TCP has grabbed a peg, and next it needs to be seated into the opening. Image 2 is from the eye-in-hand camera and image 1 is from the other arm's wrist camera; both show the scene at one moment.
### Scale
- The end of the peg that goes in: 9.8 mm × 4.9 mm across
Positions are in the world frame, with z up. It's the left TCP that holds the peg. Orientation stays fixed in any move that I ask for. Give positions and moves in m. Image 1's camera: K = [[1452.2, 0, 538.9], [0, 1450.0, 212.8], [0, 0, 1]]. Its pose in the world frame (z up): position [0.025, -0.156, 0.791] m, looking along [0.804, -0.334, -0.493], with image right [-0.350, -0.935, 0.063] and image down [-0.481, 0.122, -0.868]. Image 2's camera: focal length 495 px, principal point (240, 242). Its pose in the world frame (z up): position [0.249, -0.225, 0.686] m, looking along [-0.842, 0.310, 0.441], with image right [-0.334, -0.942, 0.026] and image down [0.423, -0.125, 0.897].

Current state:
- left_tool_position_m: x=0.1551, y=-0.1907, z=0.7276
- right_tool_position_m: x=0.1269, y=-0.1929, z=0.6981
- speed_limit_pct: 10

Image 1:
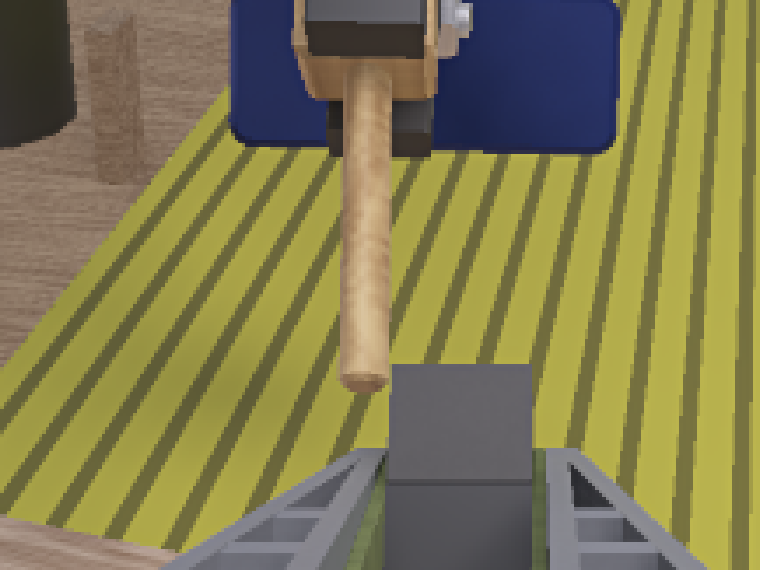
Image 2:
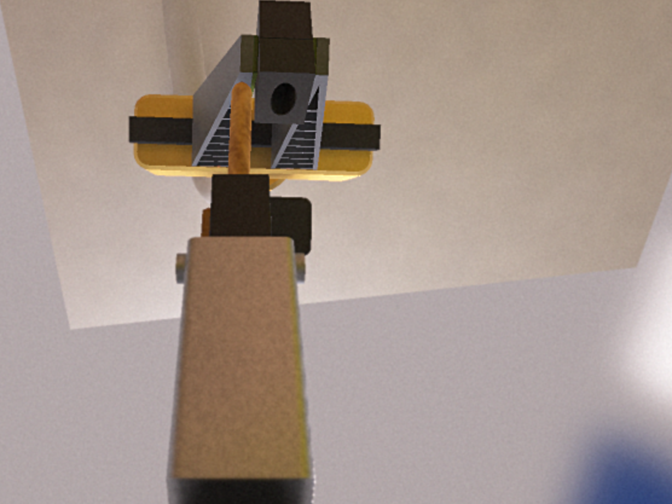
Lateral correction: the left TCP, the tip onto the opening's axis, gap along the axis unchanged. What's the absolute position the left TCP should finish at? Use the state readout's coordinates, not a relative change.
x=0.1499, y=-0.1994, z=0.7306
